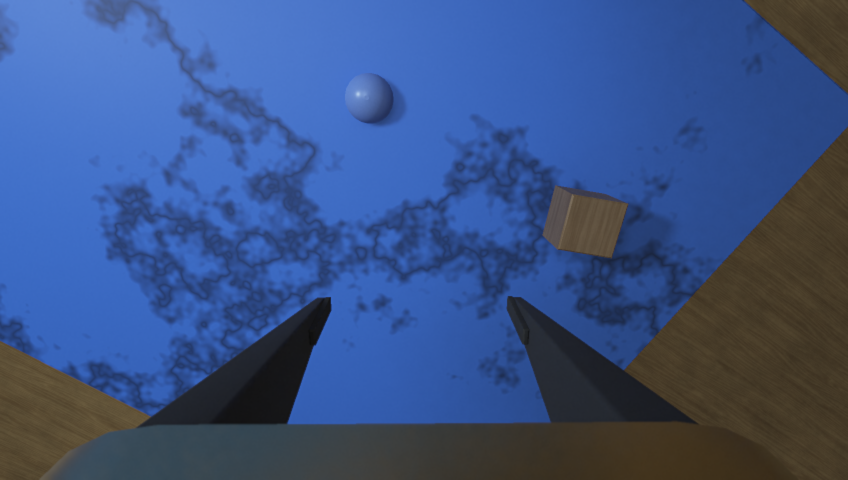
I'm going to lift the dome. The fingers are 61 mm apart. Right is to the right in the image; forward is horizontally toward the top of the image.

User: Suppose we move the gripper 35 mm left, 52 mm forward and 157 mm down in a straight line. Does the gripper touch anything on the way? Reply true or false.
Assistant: false
